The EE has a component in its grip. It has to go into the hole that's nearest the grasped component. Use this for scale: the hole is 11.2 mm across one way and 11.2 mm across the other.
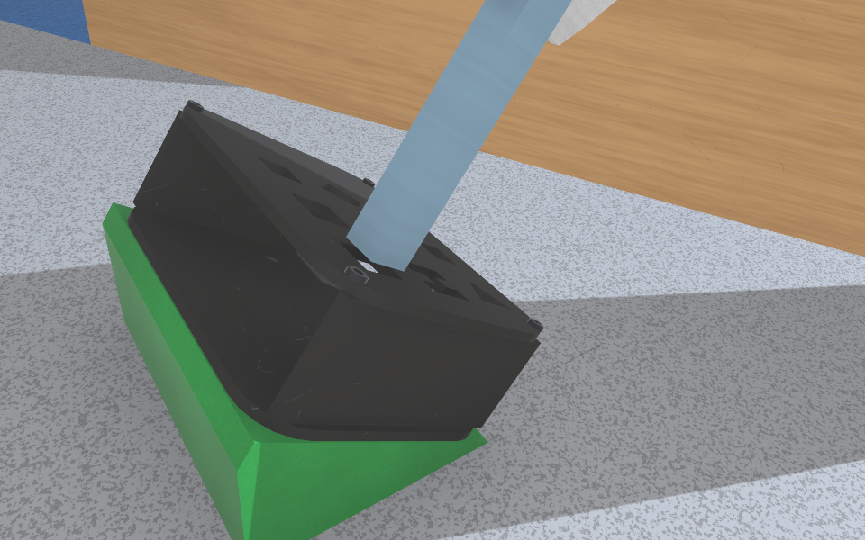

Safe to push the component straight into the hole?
Yes. It's lined up and straight, so push it straight in.
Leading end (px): (375, 254)
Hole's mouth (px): (371, 260)
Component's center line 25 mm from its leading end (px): (433, 158)
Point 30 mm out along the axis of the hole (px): (441, 145)
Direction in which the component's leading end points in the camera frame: [-0.52, 0.83, 0.21]
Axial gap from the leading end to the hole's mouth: 2 mm
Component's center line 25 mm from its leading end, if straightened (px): (433, 158)
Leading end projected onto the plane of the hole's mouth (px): (371, 260)
